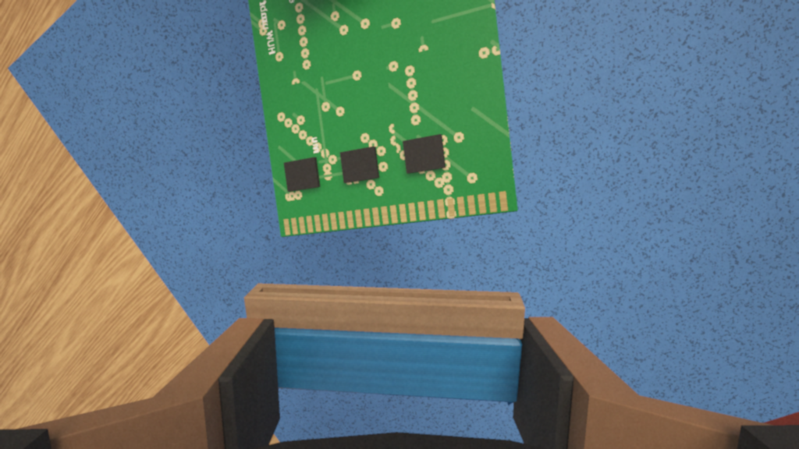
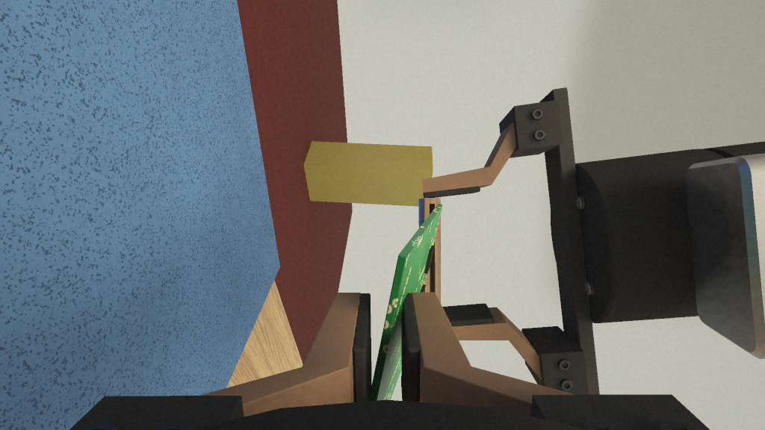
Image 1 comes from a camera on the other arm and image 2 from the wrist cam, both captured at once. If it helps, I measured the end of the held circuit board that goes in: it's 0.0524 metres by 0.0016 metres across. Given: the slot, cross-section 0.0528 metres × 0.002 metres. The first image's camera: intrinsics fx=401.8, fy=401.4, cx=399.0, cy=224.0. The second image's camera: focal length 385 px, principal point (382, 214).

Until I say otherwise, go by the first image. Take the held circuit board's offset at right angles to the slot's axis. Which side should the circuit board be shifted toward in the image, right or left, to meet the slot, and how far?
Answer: Left, 1.7 mm
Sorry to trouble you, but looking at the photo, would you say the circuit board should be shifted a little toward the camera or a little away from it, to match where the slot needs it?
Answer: toward
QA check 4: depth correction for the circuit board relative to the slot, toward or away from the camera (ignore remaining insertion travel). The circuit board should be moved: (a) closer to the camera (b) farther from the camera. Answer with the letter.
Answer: a
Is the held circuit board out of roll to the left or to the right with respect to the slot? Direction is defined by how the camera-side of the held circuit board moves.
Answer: left
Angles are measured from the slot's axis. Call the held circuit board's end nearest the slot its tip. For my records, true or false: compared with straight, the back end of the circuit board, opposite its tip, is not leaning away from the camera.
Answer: False
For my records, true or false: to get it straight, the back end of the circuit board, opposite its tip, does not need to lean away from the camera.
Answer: True
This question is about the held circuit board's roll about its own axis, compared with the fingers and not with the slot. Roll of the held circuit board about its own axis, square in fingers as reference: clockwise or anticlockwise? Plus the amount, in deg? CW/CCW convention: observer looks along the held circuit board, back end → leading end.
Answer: clockwise, 11°
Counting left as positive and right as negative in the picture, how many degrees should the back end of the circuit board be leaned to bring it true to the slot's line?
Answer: -6°
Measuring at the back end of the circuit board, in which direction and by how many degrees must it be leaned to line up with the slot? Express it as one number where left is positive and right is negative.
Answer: -6°
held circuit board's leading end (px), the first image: (388, 225)
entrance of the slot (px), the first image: (381, 294)
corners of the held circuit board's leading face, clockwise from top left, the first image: (283, 237), (287, 236), (514, 211), (514, 211)
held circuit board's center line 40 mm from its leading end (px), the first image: (363, 32)
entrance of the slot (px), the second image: (432, 270)
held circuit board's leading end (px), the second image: (425, 273)
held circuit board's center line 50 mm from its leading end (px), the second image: (395, 339)
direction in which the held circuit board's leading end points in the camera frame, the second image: [0.25, -0.17, 0.95]
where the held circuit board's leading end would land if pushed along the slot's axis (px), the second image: (421, 267)
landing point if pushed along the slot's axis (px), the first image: (389, 285)
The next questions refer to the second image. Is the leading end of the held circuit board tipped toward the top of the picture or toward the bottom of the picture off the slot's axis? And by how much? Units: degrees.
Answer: up, 8°
